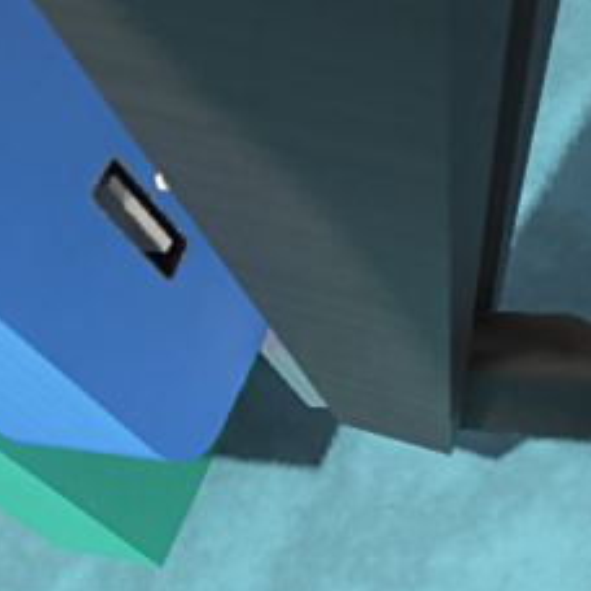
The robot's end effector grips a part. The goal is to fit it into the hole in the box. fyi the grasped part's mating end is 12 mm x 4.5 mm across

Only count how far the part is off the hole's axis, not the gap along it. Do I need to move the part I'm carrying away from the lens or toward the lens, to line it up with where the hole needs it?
I need to move it toward the lens.

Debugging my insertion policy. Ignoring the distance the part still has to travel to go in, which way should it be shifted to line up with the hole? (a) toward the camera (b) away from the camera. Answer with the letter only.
a

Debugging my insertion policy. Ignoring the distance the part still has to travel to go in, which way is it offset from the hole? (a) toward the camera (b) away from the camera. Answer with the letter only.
b

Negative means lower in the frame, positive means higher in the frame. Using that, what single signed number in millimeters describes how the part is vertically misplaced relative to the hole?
-15 mm

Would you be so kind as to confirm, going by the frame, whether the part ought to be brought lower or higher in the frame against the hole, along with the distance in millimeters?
Higher, 15 mm

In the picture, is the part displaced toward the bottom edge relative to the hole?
Yes
